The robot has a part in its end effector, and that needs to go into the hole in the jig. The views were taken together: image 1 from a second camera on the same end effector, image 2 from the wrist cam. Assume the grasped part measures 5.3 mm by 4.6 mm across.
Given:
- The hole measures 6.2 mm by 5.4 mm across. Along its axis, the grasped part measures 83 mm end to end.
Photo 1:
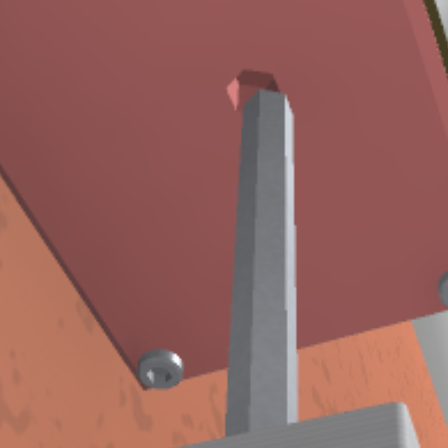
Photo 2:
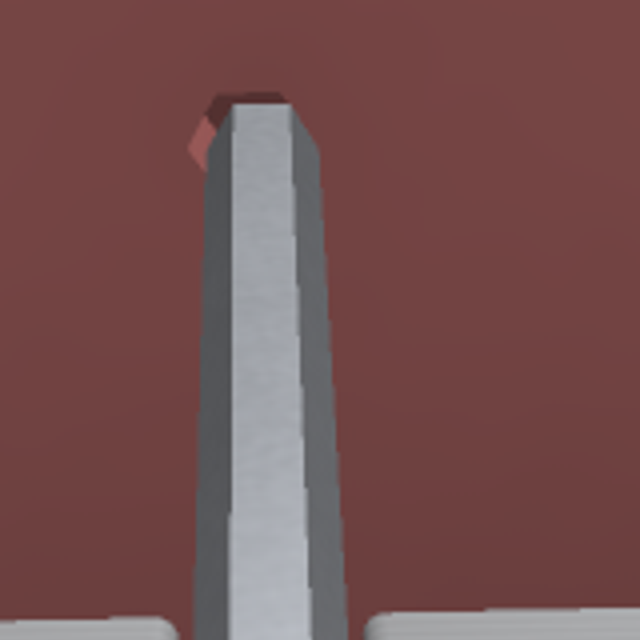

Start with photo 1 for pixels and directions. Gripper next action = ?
Roll the part 3° counterclockwise, as seen from its rear end. Shift the part 1.5 mm left. Then slide it straight in.
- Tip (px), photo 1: (267, 108)
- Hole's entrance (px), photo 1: (254, 92)
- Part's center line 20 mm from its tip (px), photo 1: (265, 217)
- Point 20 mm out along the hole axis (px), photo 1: (249, 195)
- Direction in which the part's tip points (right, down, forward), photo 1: [0.00, -0.75, 0.66]
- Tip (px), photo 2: (262, 147)
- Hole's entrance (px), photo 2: (250, 144)
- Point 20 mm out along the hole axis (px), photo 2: (252, 349)
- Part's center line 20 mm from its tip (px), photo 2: (265, 358)
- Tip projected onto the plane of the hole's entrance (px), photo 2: (261, 116)
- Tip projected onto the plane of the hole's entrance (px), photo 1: (268, 93)
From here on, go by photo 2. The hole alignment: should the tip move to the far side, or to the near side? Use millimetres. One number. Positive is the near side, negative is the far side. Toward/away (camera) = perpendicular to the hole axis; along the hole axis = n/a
-1.4
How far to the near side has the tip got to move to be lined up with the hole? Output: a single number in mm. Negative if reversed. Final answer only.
-1.4
